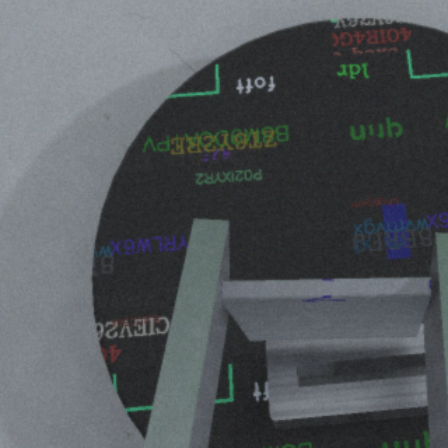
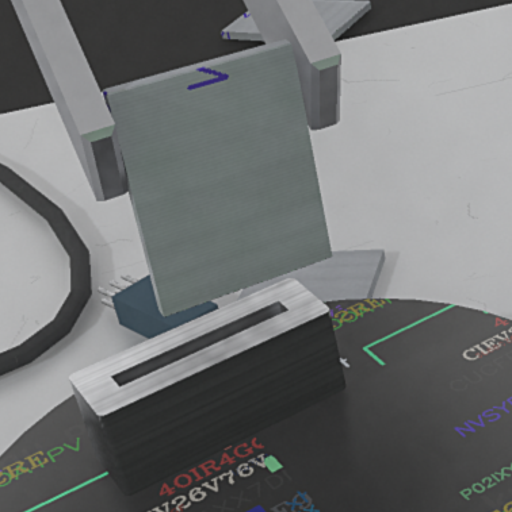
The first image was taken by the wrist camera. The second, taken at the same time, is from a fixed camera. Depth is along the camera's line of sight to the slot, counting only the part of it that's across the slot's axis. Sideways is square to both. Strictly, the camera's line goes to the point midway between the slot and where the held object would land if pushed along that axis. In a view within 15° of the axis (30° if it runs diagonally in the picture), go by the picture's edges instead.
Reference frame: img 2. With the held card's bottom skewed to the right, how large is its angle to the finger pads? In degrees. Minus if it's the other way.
-3

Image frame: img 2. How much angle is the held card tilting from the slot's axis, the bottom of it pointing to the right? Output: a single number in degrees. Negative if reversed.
-1

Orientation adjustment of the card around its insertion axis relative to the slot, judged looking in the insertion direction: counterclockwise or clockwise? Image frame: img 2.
counterclockwise

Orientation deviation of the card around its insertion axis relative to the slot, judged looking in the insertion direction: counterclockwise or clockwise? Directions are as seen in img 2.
clockwise

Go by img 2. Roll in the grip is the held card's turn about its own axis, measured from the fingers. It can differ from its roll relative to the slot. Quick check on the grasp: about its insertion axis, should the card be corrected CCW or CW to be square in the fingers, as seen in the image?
CW

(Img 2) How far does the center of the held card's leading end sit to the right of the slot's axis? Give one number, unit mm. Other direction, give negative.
7.8

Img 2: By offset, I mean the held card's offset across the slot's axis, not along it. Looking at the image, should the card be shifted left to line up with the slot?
Yes

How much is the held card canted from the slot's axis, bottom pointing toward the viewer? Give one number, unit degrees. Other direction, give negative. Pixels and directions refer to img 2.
2

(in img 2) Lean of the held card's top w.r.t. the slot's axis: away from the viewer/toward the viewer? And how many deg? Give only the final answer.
away, 2°

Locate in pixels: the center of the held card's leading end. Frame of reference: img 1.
(333, 331)

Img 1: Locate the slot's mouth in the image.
(380, 368)

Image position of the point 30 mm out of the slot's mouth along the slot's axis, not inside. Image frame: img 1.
(392, 330)

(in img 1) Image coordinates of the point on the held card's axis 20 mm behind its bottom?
(328, 306)

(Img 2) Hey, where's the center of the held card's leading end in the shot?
(248, 283)

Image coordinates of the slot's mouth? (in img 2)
(202, 342)

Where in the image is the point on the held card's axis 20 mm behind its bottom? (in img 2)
(218, 151)

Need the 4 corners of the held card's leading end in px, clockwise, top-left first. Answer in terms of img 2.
(159, 311), (326, 251), (332, 257), (164, 318)

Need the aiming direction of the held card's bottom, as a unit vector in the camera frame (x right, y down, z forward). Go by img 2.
[0.08, 0.89, 0.46]

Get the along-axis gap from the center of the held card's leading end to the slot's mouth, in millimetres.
8.6 mm

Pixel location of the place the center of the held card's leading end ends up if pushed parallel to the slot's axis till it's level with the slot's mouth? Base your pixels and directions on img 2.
(261, 335)

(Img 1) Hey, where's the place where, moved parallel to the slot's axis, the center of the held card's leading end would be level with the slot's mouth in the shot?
(332, 342)
